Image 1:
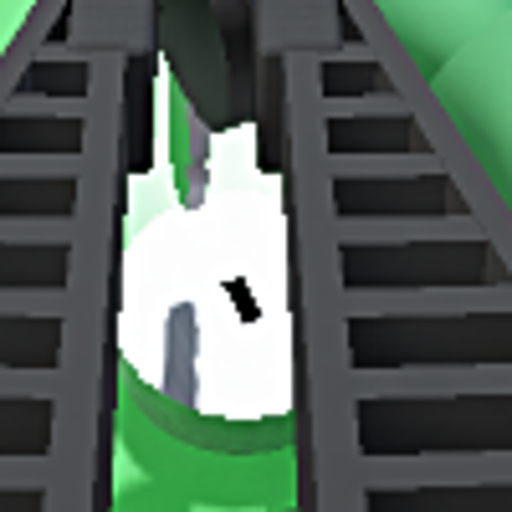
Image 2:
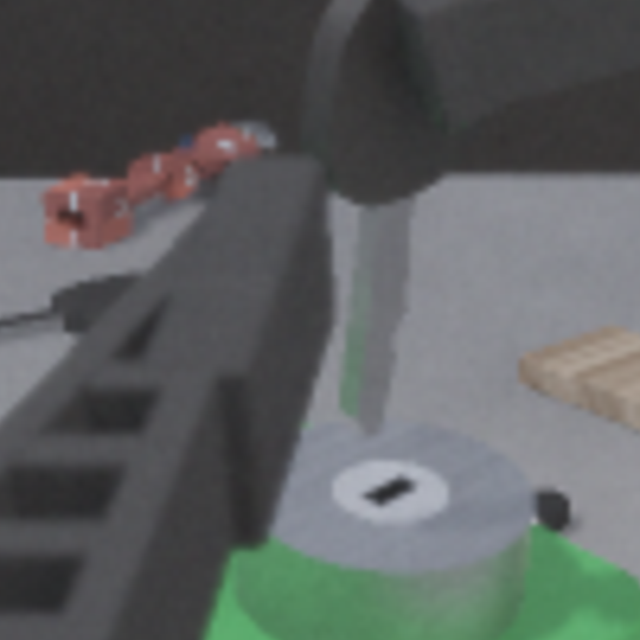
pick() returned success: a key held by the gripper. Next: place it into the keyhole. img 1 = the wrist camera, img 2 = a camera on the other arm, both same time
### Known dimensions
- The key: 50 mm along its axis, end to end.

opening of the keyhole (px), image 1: (242, 300)
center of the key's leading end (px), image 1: (192, 204)
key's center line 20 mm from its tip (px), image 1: (191, 105)
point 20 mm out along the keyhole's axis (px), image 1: (246, 213)
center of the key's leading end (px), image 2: (364, 432)
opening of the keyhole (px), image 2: (390, 491)
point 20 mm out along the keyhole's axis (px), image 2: (411, 314)
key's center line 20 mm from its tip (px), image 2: (386, 246)
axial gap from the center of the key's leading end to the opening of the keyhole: 10.9 mm
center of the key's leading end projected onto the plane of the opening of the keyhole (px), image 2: (352, 530)
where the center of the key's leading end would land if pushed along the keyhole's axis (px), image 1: (192, 251)
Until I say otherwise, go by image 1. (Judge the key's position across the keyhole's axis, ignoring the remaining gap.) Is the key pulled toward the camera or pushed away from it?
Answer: pushed
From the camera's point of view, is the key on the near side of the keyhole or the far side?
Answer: The far side.
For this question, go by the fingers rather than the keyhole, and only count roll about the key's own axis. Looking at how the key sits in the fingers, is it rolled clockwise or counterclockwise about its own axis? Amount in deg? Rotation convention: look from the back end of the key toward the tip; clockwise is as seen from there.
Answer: 25 degrees counterclockwise
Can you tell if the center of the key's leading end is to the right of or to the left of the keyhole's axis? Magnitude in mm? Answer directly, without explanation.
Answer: 5.9 mm left
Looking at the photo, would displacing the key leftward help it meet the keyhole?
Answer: No
